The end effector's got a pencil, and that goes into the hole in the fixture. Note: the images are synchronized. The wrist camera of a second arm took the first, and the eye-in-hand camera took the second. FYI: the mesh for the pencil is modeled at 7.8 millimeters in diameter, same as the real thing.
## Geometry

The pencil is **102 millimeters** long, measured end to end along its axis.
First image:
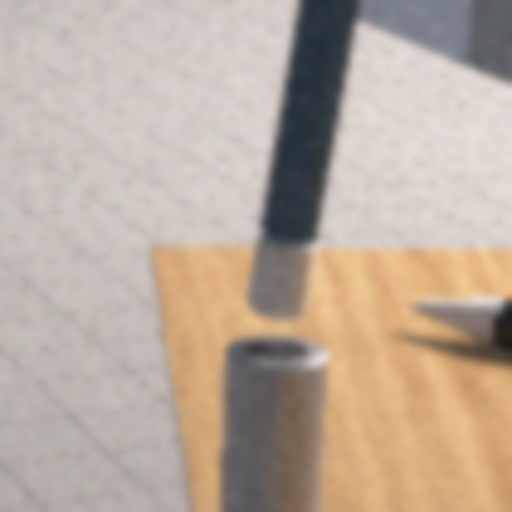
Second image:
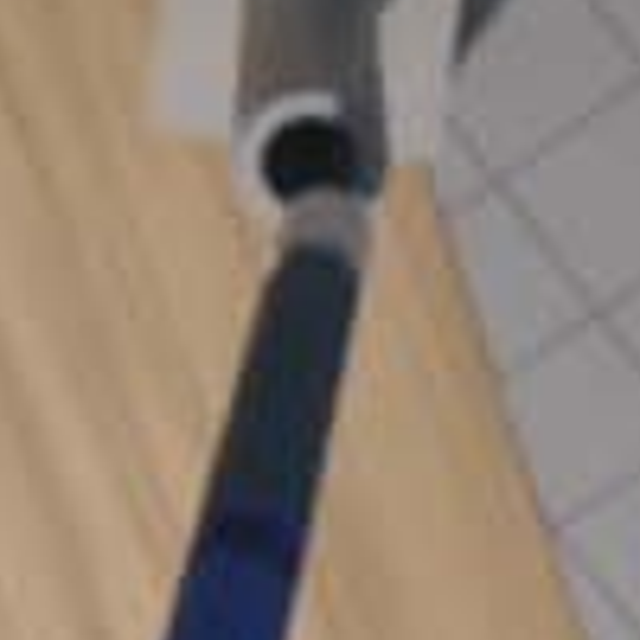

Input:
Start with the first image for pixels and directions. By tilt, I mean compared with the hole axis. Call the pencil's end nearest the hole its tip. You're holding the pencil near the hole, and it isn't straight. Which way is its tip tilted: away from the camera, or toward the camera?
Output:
toward

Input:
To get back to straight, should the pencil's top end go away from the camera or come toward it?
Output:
Toward

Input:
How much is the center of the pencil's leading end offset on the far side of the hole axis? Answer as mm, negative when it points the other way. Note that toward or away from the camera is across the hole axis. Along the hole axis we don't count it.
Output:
+4.4

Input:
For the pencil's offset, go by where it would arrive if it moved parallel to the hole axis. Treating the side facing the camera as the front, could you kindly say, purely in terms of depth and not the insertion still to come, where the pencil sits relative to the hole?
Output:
Behind it

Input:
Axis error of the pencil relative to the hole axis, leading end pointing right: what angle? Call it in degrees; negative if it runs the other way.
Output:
-8

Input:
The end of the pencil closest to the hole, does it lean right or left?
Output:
It leans left.

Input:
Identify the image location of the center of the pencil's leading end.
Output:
(273, 314)

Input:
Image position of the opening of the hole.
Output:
(275, 349)

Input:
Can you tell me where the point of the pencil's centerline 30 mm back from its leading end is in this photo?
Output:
(315, 77)

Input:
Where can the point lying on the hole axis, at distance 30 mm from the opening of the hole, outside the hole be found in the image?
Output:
(284, 110)

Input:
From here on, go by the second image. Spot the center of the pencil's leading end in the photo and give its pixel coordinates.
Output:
(327, 227)

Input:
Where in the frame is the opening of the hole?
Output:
(310, 164)

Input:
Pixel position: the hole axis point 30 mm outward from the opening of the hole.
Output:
(312, 320)

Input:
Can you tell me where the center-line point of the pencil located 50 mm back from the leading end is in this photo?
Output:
(241, 574)

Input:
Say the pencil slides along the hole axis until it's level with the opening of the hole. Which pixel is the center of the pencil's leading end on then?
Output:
(327, 211)

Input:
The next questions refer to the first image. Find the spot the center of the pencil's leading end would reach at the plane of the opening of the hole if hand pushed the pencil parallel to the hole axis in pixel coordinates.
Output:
(272, 338)
